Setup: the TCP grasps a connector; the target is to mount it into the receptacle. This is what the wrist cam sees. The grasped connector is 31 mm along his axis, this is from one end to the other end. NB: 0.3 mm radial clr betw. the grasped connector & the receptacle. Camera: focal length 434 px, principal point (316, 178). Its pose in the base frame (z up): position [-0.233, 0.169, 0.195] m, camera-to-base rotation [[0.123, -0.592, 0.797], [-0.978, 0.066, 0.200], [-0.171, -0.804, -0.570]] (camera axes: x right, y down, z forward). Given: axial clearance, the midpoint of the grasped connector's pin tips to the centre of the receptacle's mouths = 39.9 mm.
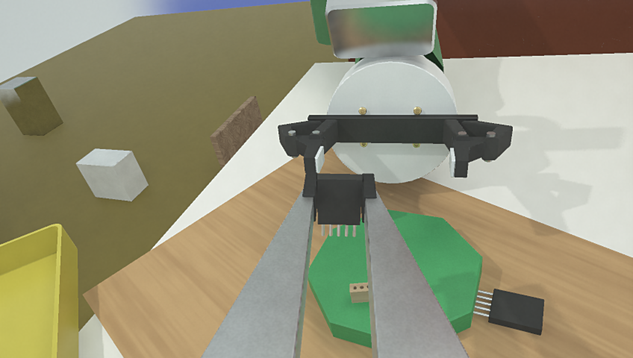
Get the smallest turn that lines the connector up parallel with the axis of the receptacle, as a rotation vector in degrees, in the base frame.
[-9, -5, 0]
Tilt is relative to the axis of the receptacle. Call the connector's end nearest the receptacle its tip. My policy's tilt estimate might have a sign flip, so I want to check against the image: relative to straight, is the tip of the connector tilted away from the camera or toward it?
The tip is tilted toward the camera.
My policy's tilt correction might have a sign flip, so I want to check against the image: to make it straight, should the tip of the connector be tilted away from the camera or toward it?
The tip should be tilted away from the camera.
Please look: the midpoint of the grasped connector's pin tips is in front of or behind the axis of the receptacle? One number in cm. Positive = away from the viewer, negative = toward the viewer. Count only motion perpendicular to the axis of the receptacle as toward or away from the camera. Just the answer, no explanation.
-0.24
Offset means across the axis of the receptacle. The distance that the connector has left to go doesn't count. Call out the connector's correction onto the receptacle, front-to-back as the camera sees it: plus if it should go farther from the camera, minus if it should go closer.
+2.4 mm
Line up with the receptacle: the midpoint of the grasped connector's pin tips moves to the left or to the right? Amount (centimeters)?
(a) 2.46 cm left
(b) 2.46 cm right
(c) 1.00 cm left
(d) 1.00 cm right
d
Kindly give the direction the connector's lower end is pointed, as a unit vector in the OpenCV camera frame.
[0.01, 0.86, 0.52]
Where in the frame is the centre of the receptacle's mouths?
(368, 286)
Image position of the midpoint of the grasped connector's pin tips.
(338, 235)
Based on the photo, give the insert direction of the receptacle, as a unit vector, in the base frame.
[0.00, 0.00, -1.00]
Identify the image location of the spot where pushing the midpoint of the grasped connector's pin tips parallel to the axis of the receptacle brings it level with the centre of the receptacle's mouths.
(349, 293)
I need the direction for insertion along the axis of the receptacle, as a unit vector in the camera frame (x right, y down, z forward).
[0.17, 0.80, 0.57]
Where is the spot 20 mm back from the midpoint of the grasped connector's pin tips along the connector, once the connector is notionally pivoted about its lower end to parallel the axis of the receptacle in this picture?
(331, 200)
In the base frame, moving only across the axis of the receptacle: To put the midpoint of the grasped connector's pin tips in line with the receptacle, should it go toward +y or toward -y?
-y
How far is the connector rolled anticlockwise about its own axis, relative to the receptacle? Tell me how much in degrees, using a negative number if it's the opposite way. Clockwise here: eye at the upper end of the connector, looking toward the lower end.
0
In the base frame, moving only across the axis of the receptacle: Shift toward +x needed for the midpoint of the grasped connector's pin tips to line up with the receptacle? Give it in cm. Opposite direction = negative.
0.42
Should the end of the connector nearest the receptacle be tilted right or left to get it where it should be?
right
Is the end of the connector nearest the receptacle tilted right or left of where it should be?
left
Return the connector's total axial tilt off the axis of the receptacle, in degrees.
10
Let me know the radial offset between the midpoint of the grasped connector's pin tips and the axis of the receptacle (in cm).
1.03
